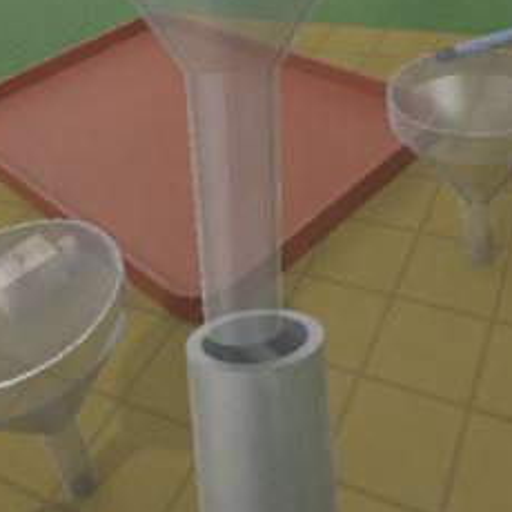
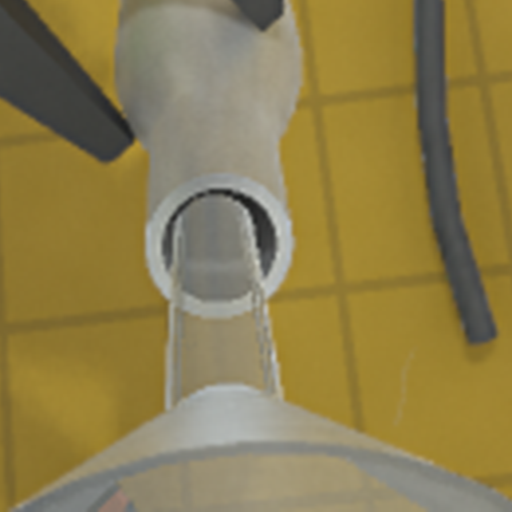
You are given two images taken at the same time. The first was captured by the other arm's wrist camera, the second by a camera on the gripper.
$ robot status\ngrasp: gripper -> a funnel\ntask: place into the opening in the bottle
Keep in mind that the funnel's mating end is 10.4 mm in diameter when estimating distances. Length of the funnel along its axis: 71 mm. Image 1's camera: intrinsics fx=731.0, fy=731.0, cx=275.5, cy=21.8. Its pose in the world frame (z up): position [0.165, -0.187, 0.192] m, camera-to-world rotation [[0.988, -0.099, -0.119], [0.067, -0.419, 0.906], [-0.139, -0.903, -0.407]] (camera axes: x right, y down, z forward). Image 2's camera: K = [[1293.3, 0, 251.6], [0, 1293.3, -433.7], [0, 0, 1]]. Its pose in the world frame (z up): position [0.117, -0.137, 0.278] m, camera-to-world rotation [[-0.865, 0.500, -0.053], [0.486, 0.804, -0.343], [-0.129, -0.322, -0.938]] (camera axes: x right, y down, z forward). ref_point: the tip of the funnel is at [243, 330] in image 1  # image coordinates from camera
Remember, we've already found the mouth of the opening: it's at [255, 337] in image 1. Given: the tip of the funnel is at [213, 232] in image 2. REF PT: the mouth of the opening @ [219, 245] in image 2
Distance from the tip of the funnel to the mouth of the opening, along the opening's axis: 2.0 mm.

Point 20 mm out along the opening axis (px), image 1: [240, 161]
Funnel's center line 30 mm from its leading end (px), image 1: [231, 56]
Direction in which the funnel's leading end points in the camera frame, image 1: [0.05, 1.00, -0.04]
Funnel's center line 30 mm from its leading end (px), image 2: [226, 457]
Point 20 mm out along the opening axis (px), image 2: [227, 368]
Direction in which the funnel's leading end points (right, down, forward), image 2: [-0.06, -0.10, 0.99]
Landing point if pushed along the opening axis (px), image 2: [213, 222]
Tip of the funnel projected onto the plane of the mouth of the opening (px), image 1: [245, 348]
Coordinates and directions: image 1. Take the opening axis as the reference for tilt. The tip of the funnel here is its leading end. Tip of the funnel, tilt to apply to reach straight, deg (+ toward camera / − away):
-2.9°
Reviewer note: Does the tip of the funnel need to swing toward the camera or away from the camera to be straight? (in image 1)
The tip needs to swing 2.9° away from the camera.
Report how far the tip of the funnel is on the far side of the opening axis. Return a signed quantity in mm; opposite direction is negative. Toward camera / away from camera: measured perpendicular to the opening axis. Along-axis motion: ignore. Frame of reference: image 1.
-2.4
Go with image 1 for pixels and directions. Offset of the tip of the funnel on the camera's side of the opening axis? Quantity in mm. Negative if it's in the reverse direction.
+2.4
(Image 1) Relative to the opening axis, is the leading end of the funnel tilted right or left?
Left
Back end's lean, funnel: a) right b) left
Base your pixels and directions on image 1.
a
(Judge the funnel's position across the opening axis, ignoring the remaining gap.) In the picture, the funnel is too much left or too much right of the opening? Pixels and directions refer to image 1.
Too much left
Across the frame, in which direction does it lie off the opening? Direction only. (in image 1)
left
